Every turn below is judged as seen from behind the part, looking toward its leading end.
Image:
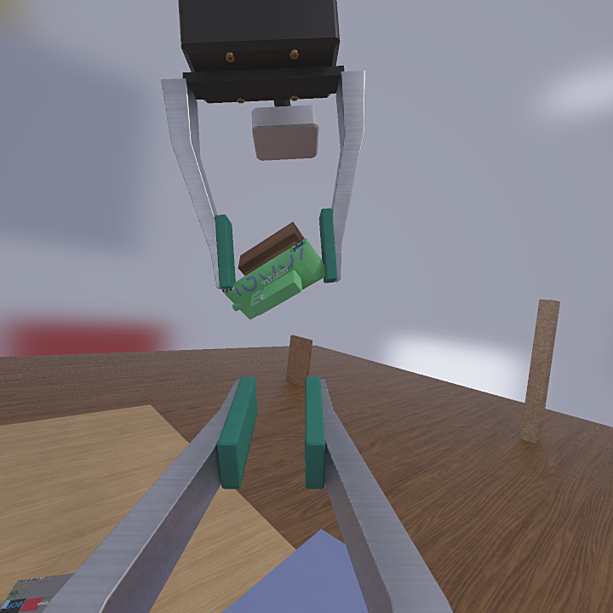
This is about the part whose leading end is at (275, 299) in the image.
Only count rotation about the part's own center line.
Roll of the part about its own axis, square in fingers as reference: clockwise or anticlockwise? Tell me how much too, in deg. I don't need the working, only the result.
30° clockwise
